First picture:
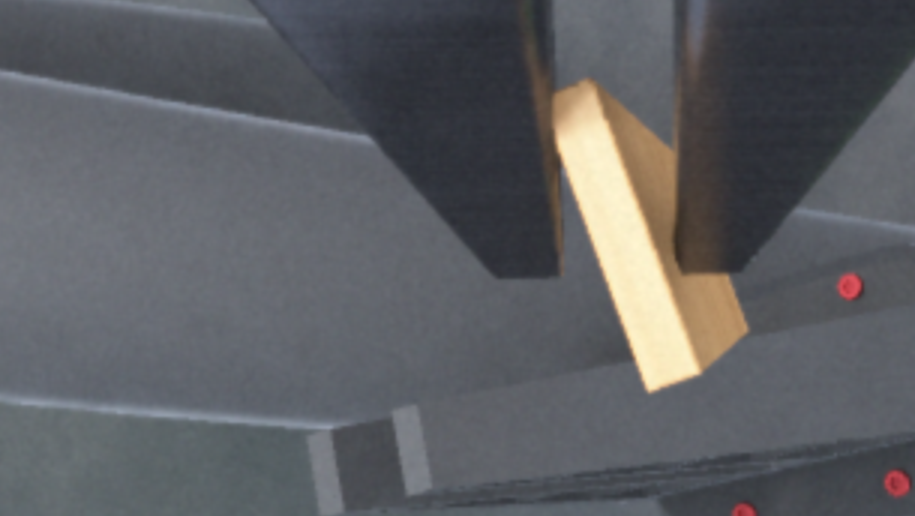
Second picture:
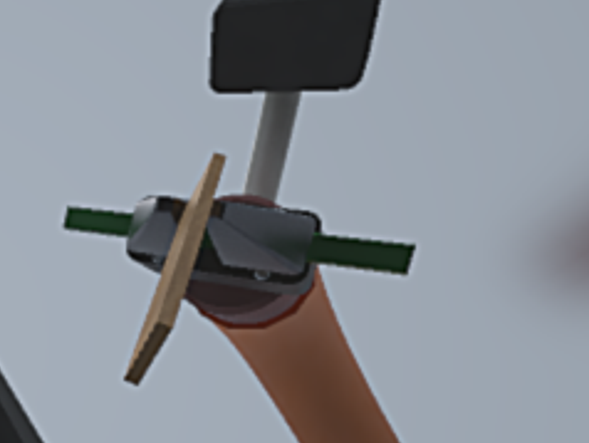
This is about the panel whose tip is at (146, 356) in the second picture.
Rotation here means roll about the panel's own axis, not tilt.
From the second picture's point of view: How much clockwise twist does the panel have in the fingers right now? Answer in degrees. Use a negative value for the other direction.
19
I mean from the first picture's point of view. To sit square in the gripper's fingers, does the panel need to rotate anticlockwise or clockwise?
Clockwise
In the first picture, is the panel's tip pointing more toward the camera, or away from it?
Away
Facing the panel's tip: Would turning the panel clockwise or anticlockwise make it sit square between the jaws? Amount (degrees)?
19° anticlockwise
